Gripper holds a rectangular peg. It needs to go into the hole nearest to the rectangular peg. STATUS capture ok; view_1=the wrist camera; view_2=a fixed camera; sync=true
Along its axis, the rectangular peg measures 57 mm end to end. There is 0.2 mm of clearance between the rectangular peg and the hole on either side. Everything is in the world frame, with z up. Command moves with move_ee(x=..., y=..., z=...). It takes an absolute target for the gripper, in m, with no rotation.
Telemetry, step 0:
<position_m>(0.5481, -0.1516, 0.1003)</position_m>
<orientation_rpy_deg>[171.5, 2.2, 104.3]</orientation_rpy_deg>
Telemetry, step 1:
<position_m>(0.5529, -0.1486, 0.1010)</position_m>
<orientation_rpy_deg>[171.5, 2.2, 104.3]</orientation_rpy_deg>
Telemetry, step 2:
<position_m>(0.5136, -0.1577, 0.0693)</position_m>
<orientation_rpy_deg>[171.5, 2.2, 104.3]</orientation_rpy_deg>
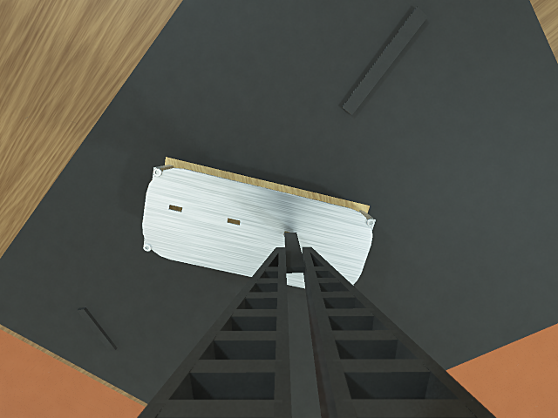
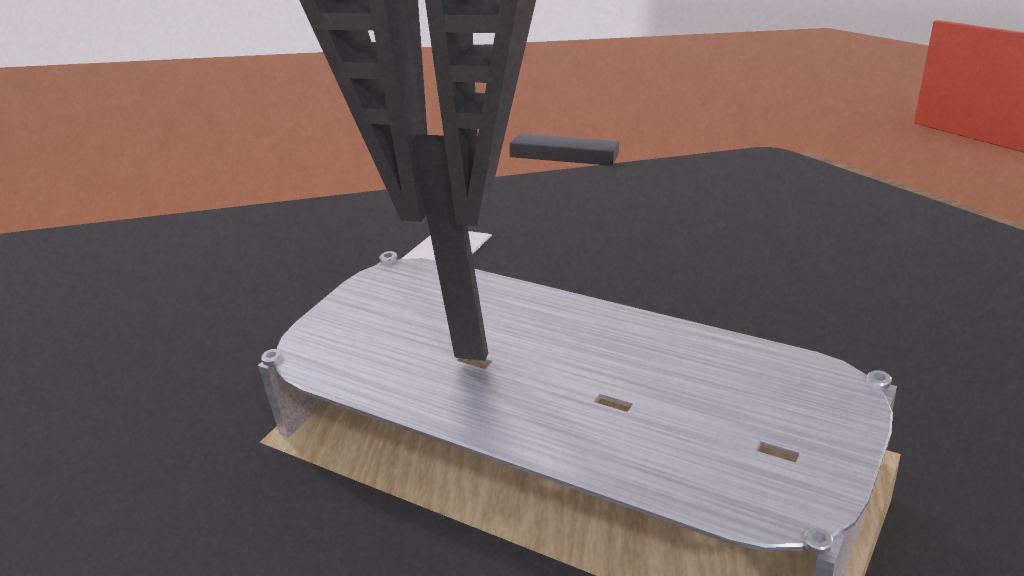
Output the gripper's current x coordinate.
0.5136
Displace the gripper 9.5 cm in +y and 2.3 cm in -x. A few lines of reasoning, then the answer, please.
Now at (0.5136, -0.1577, 0.0693)
Move by (-0.0230, 0.0950, 0.0000)
x: 0.5136 - 0.0230 = 0.4906
y: -0.1577 + 0.0950 = -0.0627
z: 0.0693 + 0.0000 = 0.0693
Answer: move_ee(x=0.4906, y=-0.0627, z=0.0693)
